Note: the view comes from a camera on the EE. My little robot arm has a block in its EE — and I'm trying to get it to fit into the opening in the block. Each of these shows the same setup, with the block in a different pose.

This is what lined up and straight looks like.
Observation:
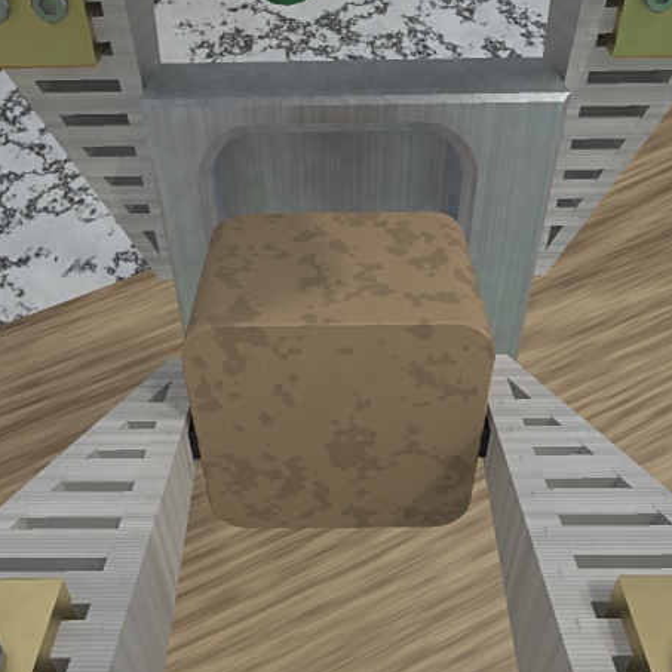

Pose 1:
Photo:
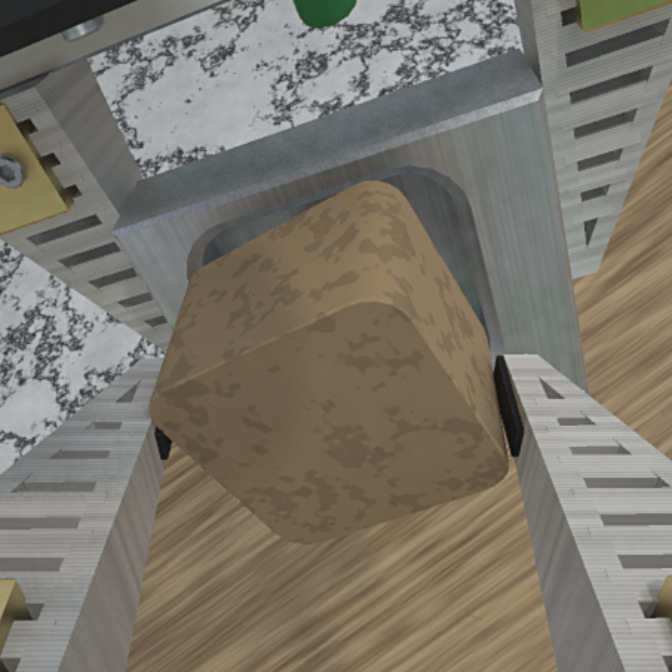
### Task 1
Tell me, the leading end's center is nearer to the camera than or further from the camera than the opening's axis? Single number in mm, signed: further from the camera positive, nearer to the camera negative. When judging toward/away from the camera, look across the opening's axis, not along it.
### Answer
-5
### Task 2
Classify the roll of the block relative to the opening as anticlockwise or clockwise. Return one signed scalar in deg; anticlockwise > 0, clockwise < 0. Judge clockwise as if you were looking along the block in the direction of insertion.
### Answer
+12
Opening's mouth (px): [351, 318]
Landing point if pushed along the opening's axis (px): [341, 292]

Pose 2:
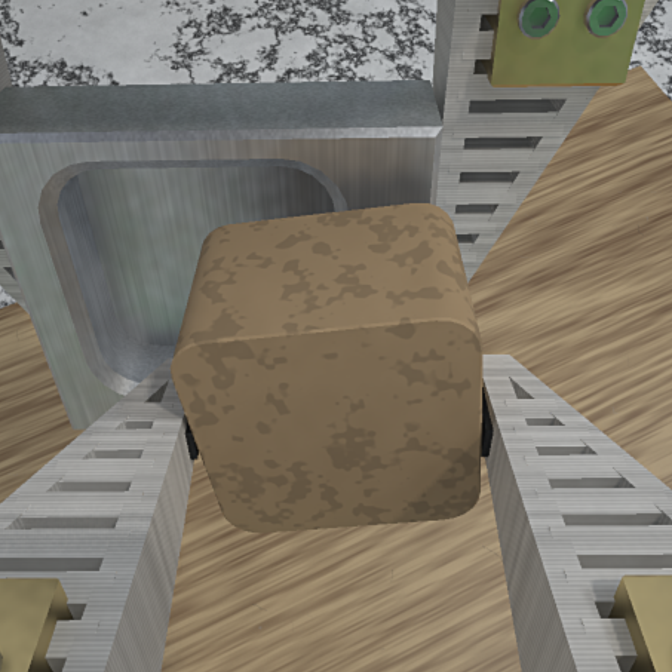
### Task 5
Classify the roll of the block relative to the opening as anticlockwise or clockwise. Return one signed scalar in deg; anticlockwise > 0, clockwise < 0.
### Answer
+6
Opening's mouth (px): [206, 296]
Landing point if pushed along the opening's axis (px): [337, 297]

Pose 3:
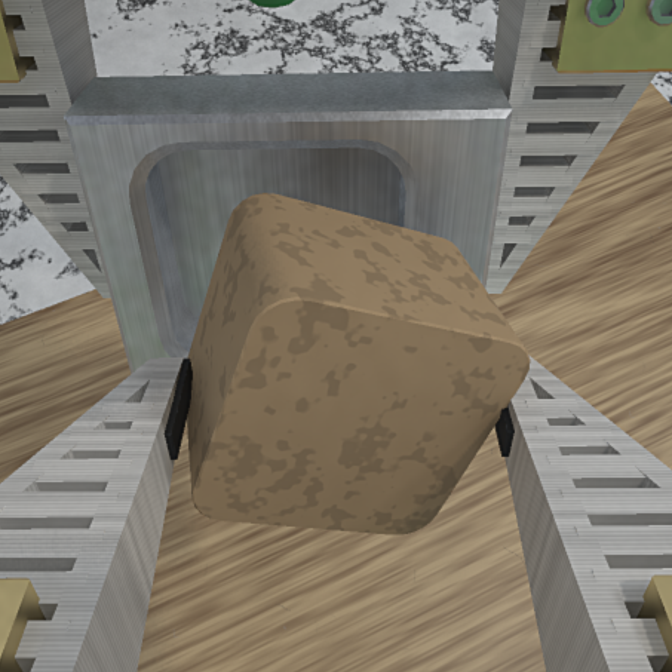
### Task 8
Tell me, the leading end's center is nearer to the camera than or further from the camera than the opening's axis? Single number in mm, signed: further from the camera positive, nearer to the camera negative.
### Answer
-1
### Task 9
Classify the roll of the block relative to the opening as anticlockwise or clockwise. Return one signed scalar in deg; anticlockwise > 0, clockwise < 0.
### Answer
-22
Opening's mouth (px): [279, 273]
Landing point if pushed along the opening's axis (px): [321, 272]

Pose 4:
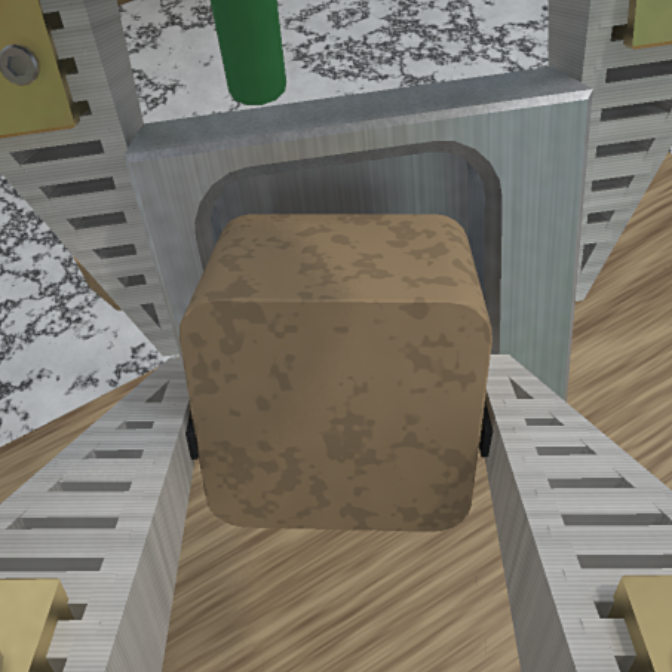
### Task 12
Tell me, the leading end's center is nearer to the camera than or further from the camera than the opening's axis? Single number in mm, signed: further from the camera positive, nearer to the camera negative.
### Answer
+2
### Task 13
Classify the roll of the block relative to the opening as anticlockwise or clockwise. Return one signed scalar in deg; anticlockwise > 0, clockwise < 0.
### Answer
-6
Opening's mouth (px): [357, 299]
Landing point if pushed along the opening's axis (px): [341, 313]

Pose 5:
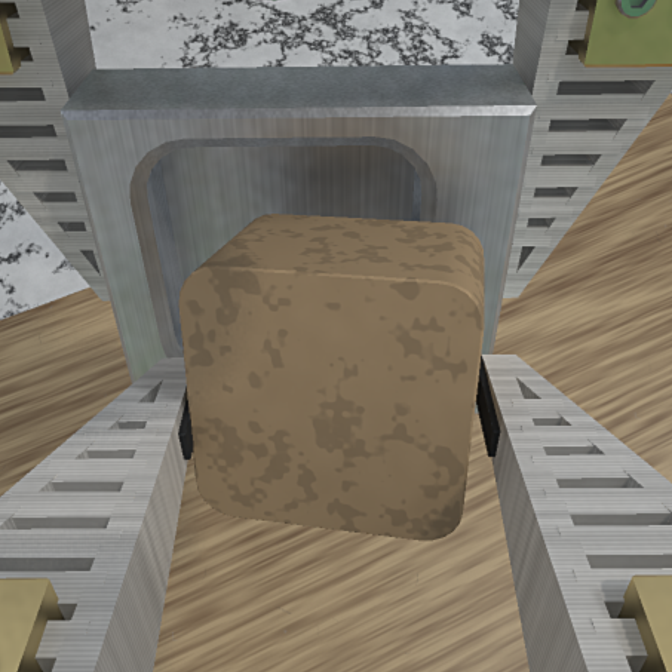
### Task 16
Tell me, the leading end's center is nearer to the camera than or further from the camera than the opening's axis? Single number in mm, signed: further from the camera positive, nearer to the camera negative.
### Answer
+4
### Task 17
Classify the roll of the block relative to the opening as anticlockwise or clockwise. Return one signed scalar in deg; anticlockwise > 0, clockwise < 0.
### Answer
0
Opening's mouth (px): [288, 277]
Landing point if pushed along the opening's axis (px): [356, 302]

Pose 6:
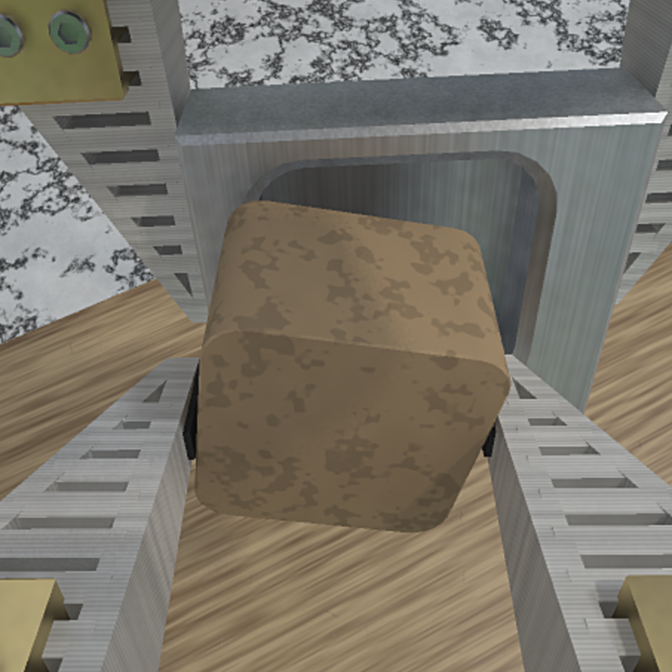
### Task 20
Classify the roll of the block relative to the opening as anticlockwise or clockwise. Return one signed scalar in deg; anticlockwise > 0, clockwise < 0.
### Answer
-12
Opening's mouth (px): [396, 295]
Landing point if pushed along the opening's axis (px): [338, 299]

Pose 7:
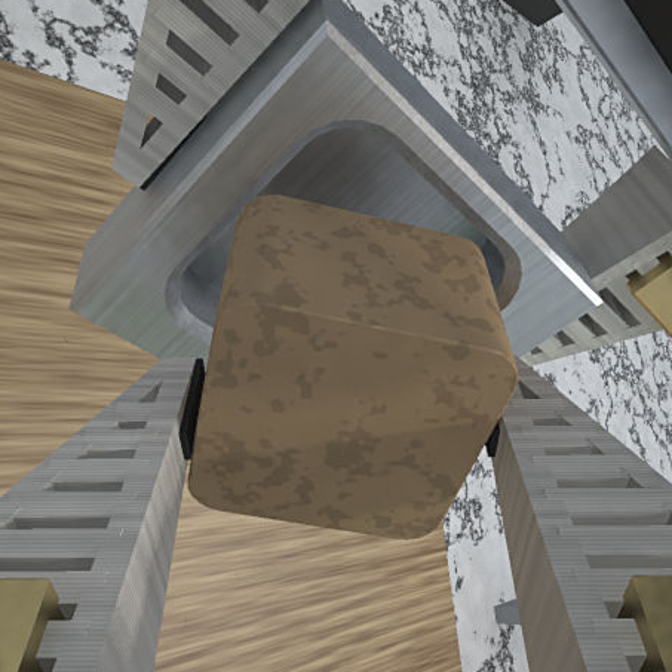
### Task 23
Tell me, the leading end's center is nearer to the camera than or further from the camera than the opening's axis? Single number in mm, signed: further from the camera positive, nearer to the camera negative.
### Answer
+1
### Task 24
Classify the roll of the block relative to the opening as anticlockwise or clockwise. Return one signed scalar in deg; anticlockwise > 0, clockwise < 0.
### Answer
+31
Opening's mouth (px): [345, 292]
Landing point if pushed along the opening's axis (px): [337, 299]
